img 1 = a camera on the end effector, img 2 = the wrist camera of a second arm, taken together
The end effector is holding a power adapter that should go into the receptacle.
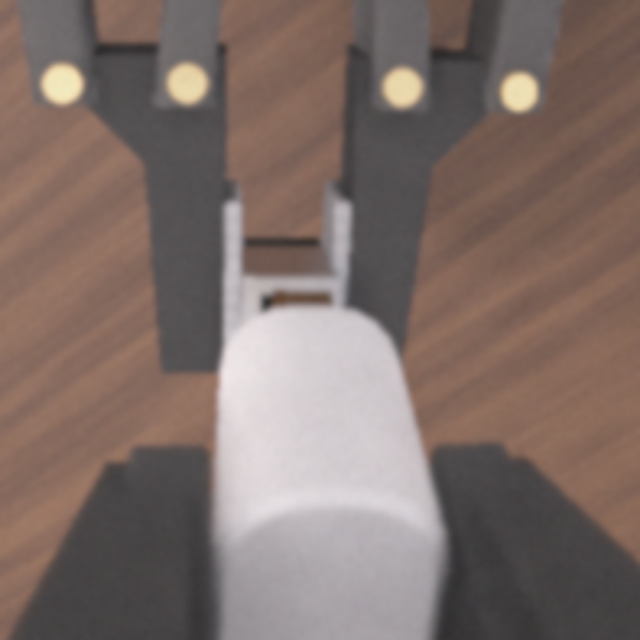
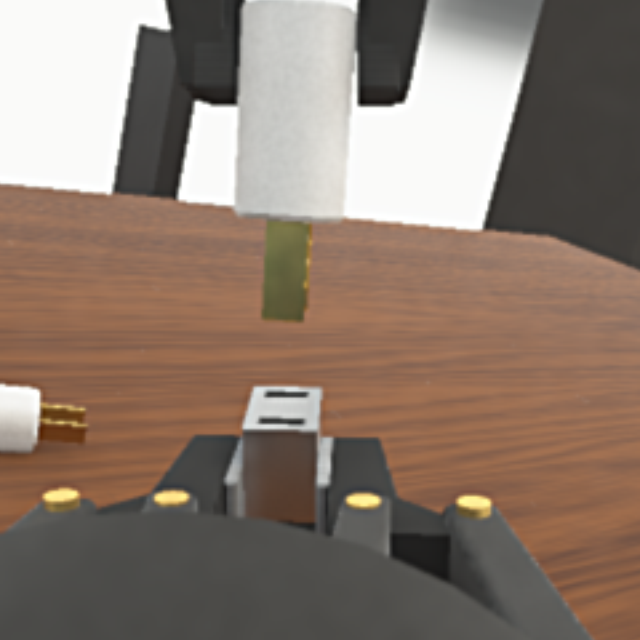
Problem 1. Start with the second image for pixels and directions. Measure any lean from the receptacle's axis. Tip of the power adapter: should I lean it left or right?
Right.

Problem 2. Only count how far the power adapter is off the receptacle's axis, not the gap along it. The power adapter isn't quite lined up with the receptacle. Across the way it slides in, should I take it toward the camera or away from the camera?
away

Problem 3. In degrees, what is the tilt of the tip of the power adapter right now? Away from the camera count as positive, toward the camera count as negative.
-8°
